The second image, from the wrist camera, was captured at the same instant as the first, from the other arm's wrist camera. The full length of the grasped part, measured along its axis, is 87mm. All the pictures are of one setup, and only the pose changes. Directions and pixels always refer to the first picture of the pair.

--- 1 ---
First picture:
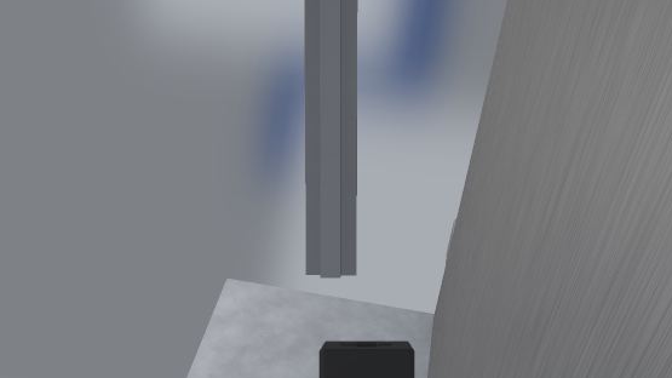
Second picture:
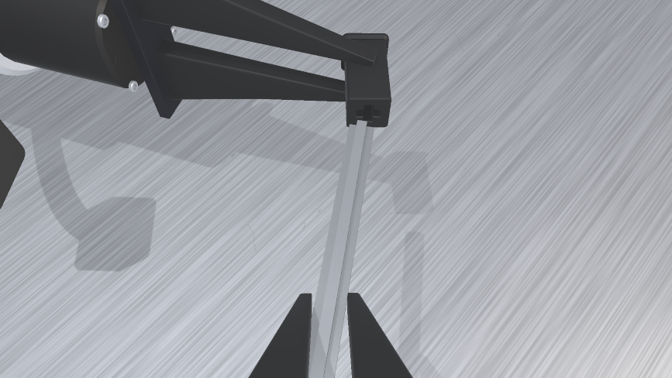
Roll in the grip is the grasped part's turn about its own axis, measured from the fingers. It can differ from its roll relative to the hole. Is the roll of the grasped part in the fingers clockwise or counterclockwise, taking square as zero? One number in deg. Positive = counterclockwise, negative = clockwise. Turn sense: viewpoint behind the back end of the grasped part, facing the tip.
0
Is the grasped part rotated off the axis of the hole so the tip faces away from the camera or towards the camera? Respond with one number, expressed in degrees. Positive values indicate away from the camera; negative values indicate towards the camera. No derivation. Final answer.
10
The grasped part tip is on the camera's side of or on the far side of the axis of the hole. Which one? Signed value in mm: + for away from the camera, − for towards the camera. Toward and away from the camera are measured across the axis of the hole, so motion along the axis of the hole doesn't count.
-3.3

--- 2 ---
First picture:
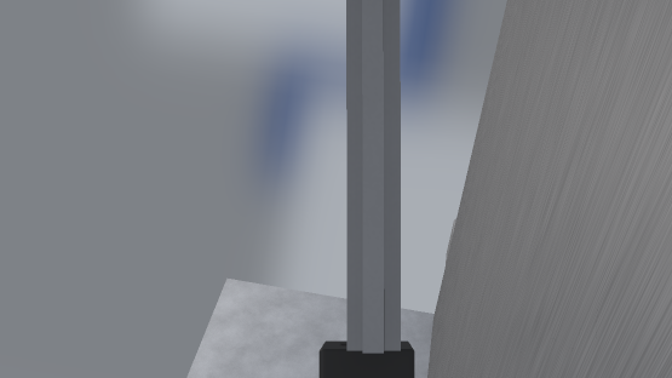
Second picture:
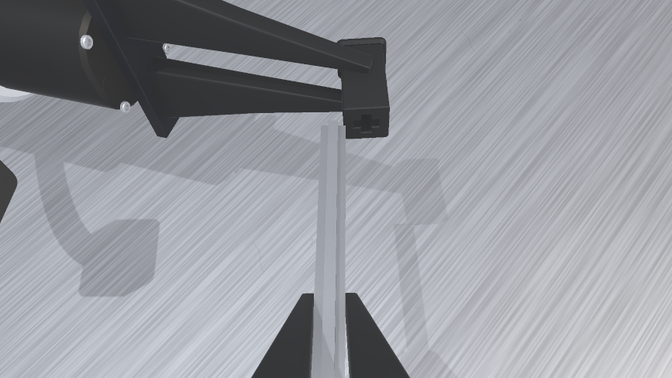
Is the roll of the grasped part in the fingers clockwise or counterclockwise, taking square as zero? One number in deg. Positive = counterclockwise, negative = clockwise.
1
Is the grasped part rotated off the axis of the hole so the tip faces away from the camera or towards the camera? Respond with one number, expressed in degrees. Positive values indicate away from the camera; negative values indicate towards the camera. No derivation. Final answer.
2
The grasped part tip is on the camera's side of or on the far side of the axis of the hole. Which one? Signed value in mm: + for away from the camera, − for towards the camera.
-11.7

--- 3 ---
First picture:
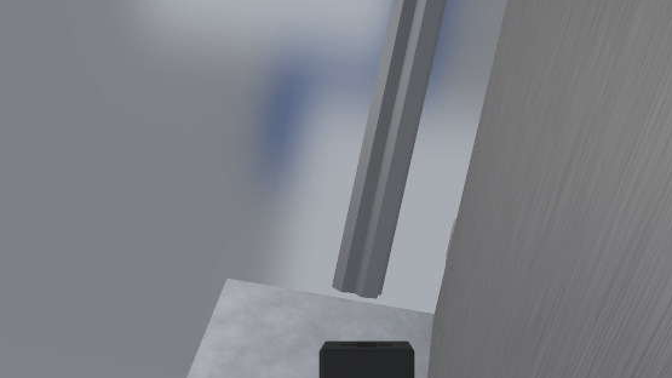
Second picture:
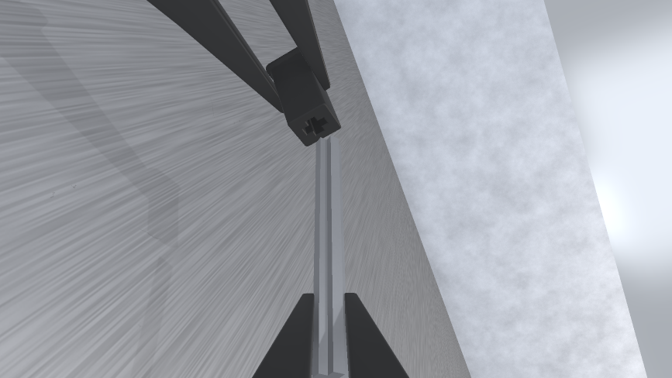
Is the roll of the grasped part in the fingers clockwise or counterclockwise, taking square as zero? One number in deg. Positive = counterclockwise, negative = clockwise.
-31
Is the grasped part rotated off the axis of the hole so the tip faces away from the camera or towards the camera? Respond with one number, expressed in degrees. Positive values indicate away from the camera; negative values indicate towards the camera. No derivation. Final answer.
10
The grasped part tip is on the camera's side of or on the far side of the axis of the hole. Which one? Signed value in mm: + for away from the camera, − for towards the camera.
1.9
